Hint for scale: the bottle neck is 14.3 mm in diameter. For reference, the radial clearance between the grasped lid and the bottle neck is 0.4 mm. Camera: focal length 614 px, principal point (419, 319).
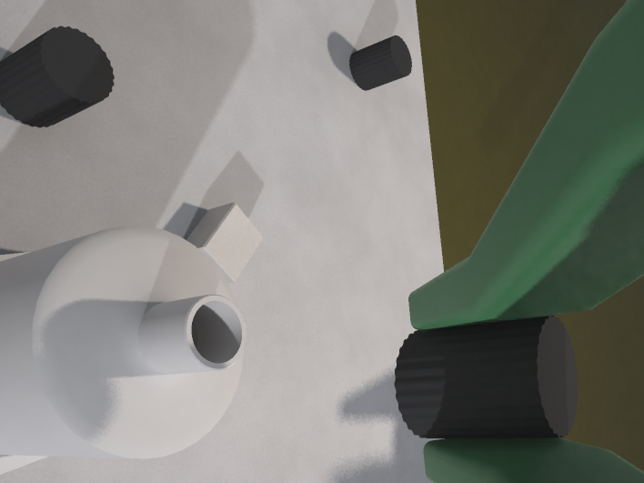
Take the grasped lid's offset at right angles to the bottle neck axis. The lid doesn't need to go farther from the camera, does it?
No, it doesn't.
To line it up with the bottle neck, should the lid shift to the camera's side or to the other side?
the camera's side
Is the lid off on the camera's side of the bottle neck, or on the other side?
the other side
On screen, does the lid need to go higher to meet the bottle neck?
Yes
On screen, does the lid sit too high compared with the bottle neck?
No
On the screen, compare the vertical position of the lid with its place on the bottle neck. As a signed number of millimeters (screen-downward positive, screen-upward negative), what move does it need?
-13.0 mm
